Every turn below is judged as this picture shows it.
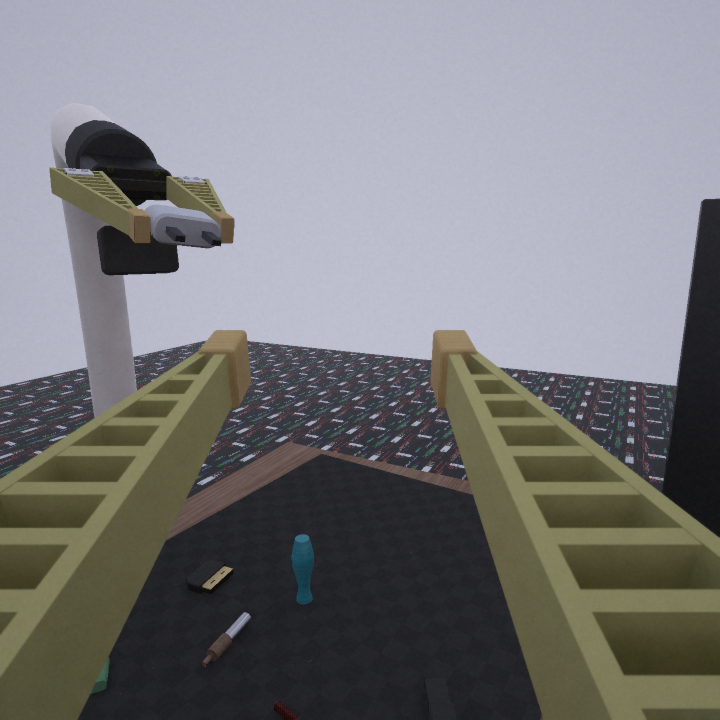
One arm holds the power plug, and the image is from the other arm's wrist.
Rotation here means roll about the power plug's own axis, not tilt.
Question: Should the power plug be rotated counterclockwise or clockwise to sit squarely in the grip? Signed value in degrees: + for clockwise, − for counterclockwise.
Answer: -7
